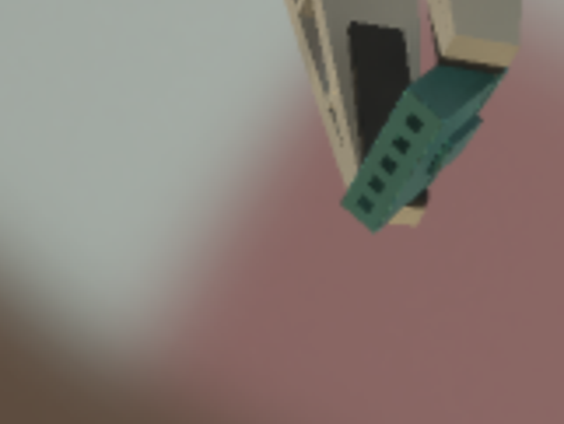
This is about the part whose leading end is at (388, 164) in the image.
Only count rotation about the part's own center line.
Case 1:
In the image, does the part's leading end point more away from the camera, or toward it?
toward
